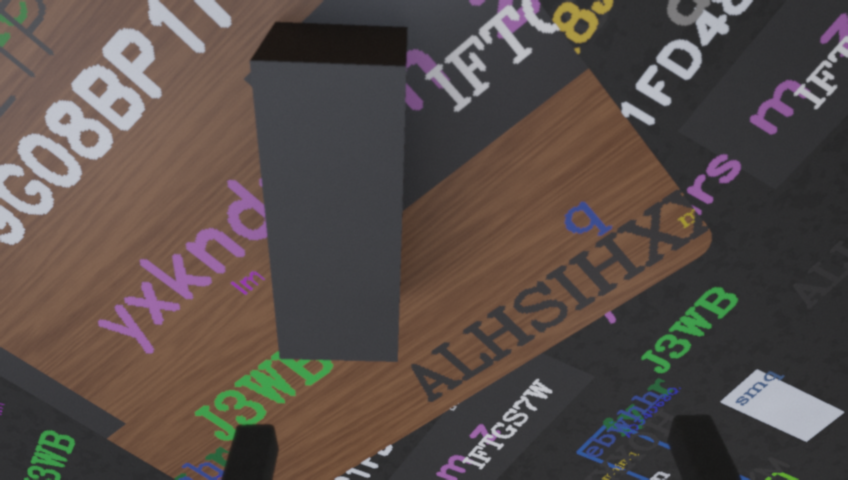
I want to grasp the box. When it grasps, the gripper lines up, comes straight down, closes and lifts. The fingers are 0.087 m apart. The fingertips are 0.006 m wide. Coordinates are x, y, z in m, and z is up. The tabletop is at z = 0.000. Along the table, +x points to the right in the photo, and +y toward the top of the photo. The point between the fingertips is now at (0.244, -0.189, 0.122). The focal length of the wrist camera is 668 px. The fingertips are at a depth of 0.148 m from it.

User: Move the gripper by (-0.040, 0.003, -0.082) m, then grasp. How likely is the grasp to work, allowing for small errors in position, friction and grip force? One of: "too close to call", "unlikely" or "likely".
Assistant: too close to call

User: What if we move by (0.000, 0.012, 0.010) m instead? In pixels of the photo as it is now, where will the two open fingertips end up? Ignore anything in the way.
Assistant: (262, 435) and (696, 426)

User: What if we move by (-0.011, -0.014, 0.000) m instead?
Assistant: (238, 477) and (612, 469)
